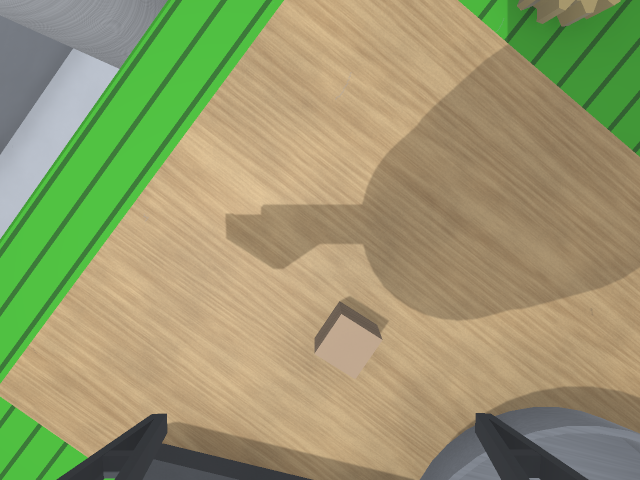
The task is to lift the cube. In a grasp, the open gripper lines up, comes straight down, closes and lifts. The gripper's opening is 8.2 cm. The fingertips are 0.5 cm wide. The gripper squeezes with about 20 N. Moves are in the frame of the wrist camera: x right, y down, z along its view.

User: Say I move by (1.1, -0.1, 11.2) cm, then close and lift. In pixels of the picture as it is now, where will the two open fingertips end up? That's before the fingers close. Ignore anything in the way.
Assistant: (257, 339) and (430, 339)

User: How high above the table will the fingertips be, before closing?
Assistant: 1.8 cm

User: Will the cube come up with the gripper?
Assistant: Yes.

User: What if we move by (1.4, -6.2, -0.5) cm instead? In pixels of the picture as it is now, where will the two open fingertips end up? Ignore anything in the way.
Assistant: (215, 187) and (534, 187)

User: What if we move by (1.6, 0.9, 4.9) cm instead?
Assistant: (252, 402) and (482, 402)

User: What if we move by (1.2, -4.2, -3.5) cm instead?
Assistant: (177, 271) and (583, 271)

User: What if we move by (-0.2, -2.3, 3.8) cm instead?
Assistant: (192, 317) and (436, 317)
